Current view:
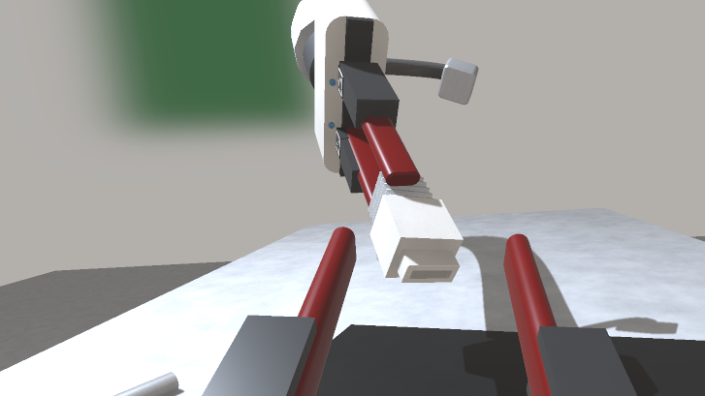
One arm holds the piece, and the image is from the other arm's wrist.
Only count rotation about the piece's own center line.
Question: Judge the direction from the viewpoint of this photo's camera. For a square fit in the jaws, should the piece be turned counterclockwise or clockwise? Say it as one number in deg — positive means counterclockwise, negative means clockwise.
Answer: 9.8

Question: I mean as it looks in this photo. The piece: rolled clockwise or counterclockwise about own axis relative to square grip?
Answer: clockwise

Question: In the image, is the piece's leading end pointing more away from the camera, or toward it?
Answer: toward

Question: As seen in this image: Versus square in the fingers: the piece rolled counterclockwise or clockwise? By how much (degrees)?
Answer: clockwise, 9.8°
